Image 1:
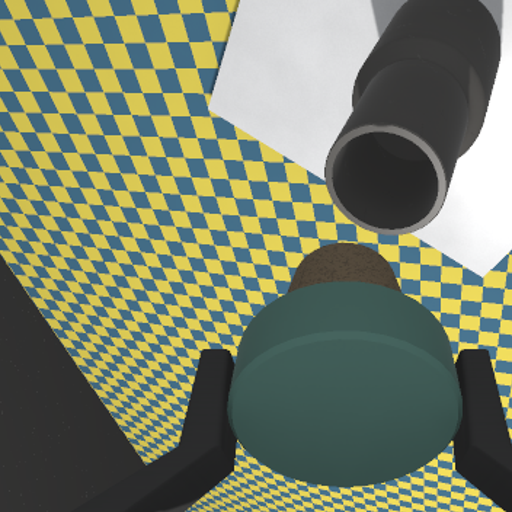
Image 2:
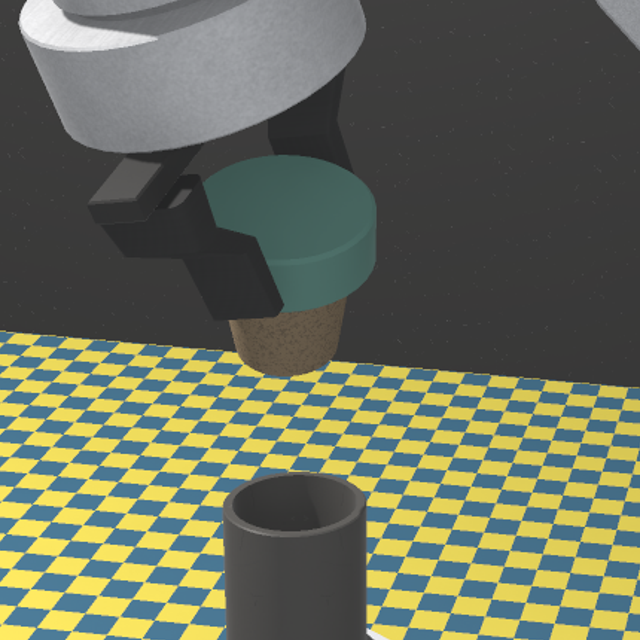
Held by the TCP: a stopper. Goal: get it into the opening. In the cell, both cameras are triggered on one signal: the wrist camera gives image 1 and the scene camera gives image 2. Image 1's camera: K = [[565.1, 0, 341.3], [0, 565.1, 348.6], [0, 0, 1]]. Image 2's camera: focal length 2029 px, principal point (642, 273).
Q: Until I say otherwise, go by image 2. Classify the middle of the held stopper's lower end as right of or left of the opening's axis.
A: left

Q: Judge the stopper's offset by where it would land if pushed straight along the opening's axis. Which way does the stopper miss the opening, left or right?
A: left
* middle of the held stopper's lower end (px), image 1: (344, 286)
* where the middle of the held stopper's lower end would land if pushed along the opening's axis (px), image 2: (289, 503)

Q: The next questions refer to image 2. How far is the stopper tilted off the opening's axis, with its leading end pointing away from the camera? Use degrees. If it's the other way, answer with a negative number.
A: 18

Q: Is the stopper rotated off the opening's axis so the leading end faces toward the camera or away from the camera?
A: away
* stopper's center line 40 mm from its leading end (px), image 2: (283, 218)
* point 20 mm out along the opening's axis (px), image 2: (293, 433)
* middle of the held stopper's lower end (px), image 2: (287, 343)
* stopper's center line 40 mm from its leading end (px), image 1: (344, 408)
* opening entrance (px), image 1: (384, 184)
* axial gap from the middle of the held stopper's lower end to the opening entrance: 45 mm

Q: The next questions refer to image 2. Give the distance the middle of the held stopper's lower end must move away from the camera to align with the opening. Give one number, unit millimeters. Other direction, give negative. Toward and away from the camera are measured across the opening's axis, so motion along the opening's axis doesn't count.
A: 0
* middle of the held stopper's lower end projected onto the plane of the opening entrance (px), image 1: (386, 187)
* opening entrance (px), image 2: (295, 502)
